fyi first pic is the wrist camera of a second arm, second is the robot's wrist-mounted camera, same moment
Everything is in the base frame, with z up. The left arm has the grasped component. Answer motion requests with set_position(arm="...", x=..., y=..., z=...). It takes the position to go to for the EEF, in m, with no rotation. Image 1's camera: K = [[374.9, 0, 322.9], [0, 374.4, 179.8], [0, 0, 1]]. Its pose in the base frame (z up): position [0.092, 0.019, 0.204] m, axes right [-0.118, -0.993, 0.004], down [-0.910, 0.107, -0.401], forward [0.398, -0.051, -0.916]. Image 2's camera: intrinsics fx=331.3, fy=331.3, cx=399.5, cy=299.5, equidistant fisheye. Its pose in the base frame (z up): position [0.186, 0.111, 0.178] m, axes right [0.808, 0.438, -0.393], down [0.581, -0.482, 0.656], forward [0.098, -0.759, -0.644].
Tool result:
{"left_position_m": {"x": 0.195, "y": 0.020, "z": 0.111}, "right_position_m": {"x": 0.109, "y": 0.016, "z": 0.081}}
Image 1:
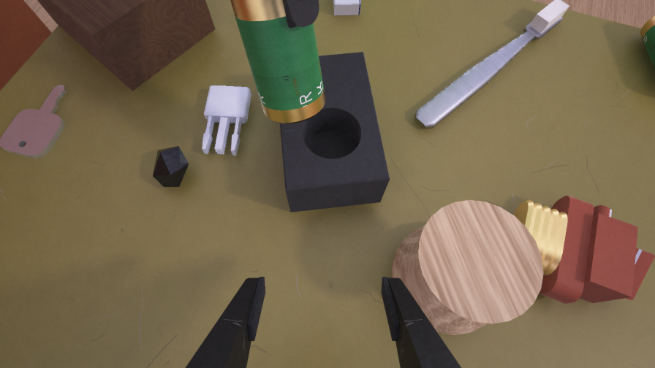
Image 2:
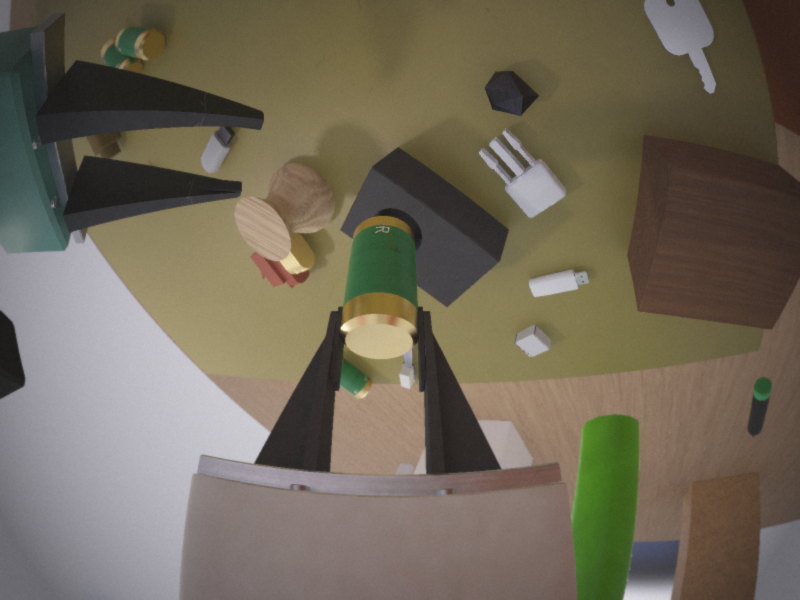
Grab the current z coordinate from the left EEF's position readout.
0.111

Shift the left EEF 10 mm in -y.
set_position(arm="left", x=0.195, y=0.010, z=0.111)
